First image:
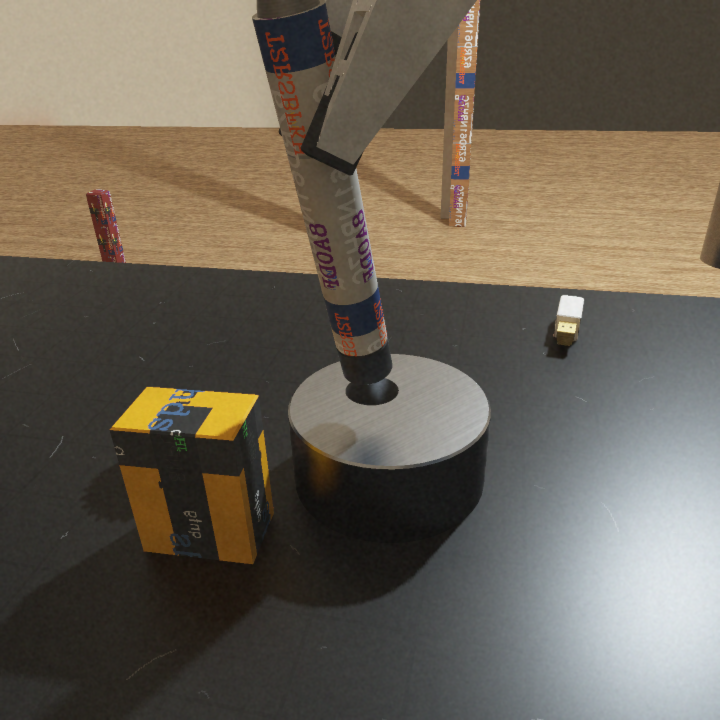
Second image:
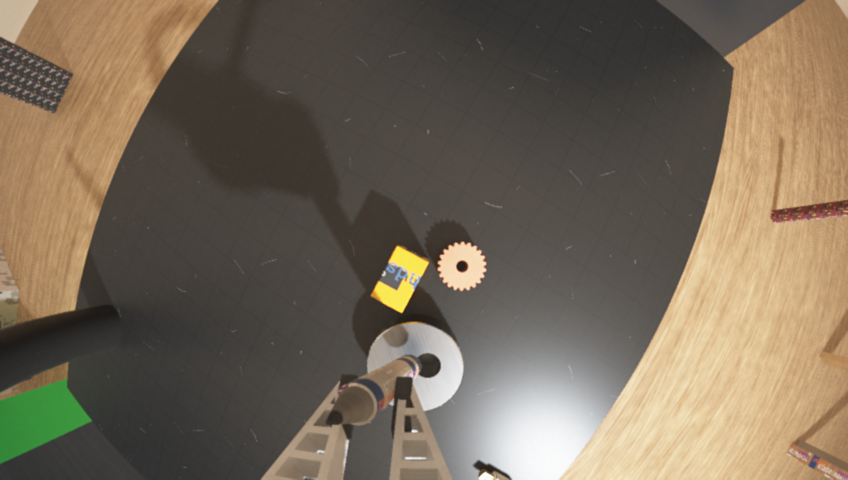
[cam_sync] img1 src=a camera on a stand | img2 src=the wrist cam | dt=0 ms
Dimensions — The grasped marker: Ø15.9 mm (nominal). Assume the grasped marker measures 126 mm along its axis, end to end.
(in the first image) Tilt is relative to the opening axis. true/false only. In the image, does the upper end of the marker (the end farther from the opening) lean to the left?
true

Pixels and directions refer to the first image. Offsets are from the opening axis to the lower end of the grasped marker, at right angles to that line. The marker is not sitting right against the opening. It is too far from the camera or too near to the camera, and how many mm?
Too near to the camera, by 13 mm.

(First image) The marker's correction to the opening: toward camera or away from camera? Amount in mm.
Away from camera, 13 mm.

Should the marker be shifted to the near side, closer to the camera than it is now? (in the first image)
No

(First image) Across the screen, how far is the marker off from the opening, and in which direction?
1 mm to the left

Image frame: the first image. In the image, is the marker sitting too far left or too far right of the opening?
Left

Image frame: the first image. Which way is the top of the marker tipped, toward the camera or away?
toward

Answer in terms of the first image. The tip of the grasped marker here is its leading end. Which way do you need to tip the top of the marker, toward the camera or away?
away
